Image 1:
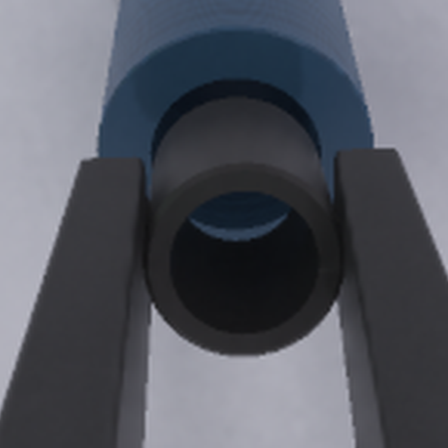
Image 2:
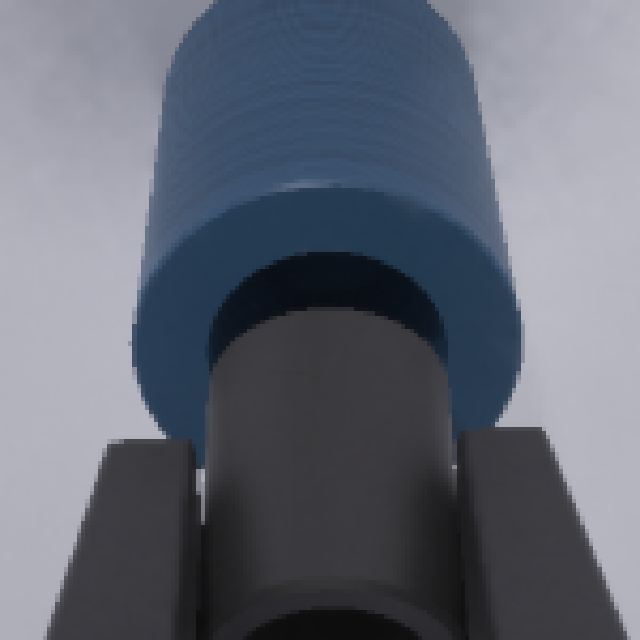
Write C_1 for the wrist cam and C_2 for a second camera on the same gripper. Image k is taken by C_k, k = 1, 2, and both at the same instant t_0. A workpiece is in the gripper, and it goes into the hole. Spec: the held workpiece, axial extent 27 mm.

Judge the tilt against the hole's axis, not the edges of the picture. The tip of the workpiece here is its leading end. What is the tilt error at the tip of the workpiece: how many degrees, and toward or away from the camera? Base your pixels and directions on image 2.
12° toward the camera
